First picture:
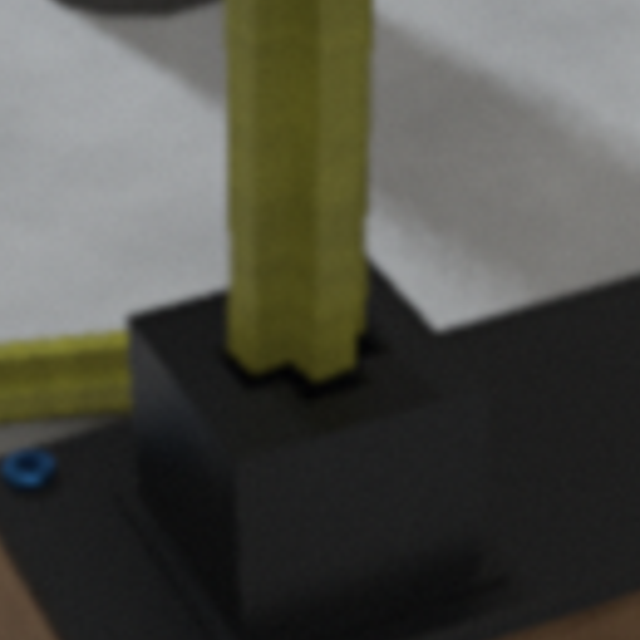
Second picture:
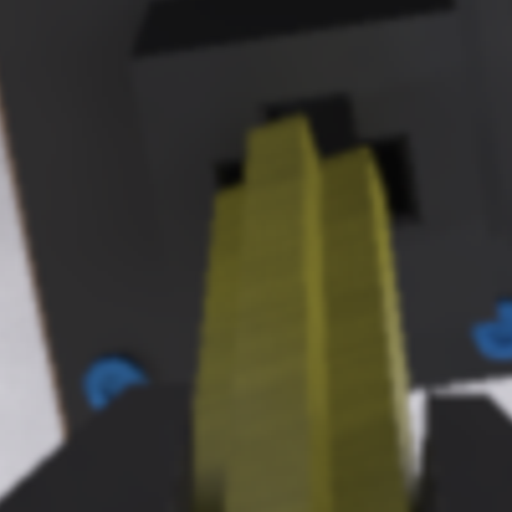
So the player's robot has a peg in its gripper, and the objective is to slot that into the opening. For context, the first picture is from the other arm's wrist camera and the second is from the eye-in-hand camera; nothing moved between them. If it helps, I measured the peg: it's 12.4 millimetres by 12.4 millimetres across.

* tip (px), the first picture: [297, 339]
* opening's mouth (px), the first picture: [303, 350]
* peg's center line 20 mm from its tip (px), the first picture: [298, 156]
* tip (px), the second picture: [300, 196]
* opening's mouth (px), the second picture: [317, 192]
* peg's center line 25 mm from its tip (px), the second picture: [301, 291]
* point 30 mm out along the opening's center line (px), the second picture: [312, 315]
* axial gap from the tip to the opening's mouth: 0.3 mm
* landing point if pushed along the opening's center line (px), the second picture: [300, 195]
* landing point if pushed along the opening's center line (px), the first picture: [297, 342]
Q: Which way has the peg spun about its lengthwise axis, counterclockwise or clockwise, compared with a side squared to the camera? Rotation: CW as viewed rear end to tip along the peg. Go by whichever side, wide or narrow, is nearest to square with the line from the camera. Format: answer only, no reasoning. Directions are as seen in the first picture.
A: counterclockwise
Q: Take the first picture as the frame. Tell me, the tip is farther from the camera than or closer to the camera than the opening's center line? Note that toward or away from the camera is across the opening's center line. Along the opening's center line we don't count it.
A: farther
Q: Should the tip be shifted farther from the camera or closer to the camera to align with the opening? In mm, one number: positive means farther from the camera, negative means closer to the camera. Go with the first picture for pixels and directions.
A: -1.3
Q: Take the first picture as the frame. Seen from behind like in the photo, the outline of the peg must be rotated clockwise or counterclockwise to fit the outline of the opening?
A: clockwise
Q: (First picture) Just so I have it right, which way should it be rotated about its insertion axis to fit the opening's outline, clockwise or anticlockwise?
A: Clockwise
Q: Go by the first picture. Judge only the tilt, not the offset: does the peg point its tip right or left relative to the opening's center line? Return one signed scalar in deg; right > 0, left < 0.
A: -1
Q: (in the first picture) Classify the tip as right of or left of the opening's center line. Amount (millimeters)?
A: 0.6 mm left
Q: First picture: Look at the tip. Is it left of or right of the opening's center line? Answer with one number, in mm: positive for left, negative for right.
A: 0.6
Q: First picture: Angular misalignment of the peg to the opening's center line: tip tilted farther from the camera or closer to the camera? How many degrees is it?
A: 1 degree farther
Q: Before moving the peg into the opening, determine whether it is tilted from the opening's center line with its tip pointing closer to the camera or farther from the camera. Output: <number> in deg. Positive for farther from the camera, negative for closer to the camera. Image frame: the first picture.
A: 1
